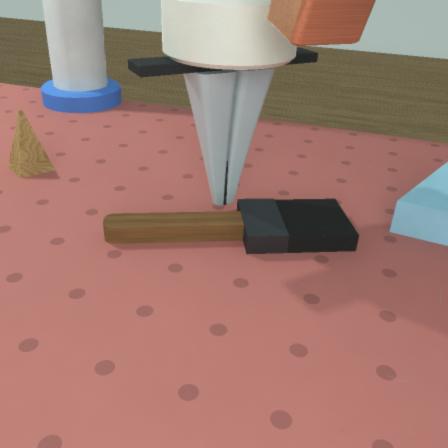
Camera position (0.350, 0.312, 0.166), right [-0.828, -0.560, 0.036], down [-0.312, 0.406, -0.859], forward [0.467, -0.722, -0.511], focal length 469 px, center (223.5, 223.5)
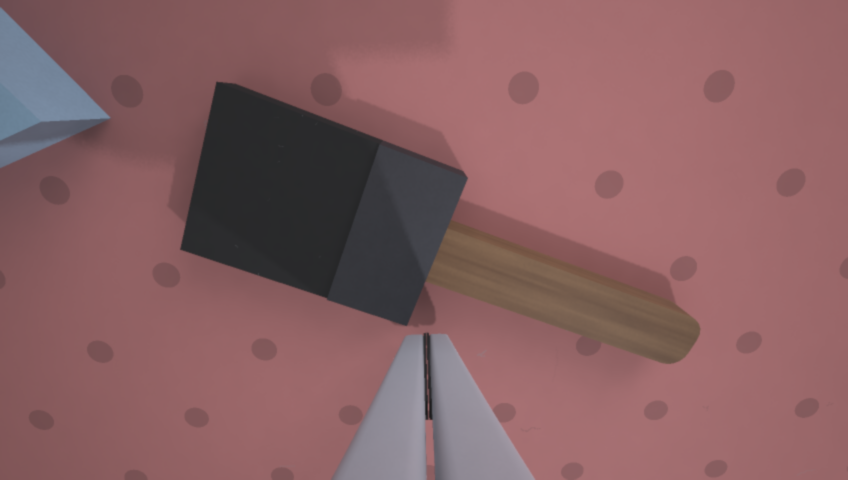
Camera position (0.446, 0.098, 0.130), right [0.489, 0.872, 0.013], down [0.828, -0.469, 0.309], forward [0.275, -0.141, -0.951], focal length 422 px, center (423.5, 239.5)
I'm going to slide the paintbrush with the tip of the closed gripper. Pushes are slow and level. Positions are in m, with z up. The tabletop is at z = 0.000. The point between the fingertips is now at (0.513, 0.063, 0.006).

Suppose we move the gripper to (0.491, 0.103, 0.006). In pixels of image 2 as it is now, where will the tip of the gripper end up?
(504, 231)

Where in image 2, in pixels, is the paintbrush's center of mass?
(415, 241)

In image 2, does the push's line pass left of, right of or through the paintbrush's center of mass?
Right of it

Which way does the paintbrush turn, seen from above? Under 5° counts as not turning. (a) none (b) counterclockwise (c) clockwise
b

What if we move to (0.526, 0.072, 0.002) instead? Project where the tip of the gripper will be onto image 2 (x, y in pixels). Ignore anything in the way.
(465, 352)
